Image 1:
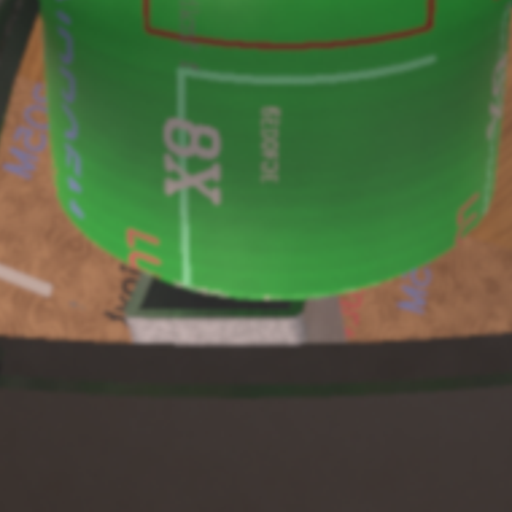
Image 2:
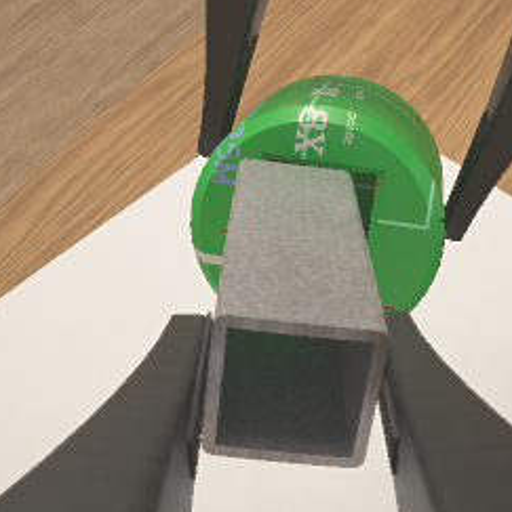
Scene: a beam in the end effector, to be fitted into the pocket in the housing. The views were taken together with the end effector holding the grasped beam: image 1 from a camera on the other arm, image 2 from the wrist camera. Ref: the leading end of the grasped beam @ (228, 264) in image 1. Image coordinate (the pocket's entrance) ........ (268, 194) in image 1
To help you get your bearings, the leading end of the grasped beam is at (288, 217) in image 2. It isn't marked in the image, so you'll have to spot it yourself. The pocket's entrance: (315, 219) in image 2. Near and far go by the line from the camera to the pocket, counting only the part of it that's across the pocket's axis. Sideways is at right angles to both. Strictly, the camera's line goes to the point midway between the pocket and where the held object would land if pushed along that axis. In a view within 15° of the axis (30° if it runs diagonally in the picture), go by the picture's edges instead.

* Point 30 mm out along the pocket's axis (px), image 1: (267, 386)
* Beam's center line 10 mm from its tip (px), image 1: (243, 329)
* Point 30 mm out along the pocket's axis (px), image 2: (290, 282)
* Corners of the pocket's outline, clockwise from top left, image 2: (268, 160), (376, 176), (362, 276), (257, 260)
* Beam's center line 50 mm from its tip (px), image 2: (291, 364)
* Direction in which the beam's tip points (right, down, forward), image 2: [-0.05, -0.27, 0.96]
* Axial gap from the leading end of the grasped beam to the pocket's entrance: 8.7 mm
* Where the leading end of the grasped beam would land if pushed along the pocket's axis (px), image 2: (296, 202)
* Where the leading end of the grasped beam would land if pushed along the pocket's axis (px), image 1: (227, 203)
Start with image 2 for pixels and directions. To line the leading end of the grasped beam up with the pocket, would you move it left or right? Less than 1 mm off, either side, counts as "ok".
Right
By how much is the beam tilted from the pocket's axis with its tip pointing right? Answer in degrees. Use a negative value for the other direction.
-9.9
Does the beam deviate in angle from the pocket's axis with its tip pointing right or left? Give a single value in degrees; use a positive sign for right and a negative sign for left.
-9.9
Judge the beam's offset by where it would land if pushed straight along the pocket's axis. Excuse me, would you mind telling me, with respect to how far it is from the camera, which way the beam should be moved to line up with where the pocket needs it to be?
Farther from the camera
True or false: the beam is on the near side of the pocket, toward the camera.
True
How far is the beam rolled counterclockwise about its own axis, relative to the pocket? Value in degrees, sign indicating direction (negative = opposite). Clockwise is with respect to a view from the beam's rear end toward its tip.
-1.5
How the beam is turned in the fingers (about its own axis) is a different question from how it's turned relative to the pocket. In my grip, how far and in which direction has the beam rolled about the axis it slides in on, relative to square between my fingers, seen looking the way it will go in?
8.1° clockwise
